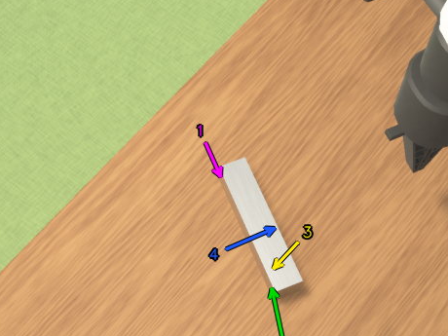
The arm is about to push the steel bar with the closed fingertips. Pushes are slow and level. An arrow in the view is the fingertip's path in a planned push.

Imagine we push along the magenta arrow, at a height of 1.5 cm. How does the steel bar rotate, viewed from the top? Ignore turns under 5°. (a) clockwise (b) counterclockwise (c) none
c
